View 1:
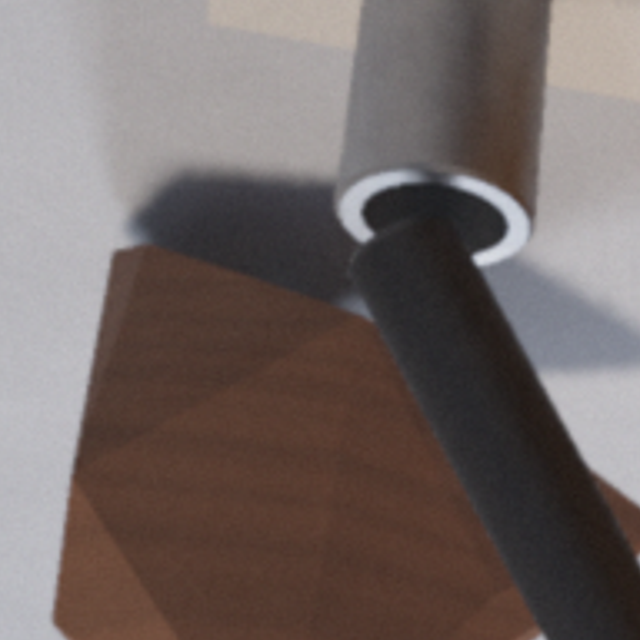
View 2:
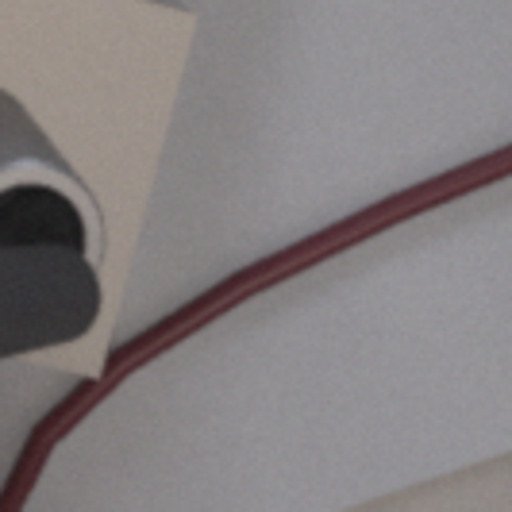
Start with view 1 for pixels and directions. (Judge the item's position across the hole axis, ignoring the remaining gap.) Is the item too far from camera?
No

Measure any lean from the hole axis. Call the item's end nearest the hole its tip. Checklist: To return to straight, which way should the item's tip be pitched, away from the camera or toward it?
The tip should be pitched 10° away from the camera.

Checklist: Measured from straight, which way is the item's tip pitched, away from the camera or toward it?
The tip is pitched 10° toward the camera.

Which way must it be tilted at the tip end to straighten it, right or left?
right

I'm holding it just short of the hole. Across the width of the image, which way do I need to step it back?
To the right.

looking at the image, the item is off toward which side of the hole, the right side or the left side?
the left side
